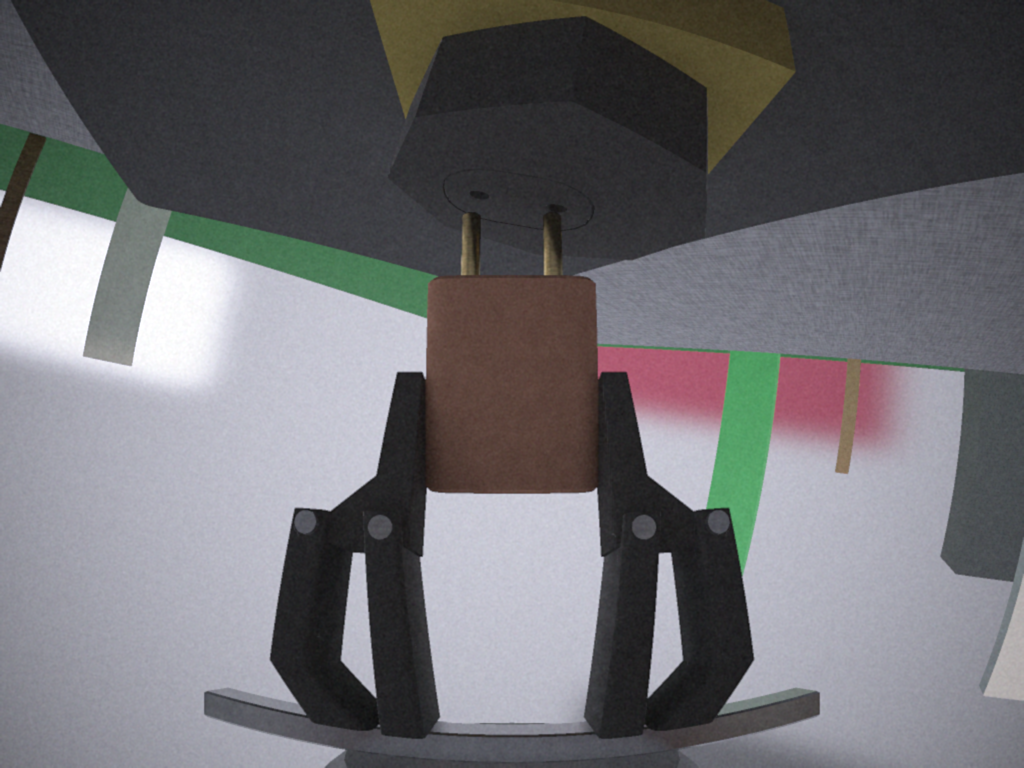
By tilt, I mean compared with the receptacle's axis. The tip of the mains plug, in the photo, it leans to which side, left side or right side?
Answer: left

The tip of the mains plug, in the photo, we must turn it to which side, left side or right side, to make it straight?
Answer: right

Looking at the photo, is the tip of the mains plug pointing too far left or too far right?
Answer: It's pointing too far left.

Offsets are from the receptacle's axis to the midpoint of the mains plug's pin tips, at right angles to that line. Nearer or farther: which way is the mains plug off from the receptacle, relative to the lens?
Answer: Nearer

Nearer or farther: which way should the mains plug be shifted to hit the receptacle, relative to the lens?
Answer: Farther

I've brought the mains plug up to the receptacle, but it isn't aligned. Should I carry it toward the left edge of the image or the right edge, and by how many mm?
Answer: The right edge, 0.8 mm

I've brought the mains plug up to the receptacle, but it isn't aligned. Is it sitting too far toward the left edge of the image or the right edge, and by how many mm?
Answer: The left edge, 0.8 mm

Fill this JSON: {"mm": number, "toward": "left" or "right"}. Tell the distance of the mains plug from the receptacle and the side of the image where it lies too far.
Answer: {"mm": 0.8, "toward": "left"}
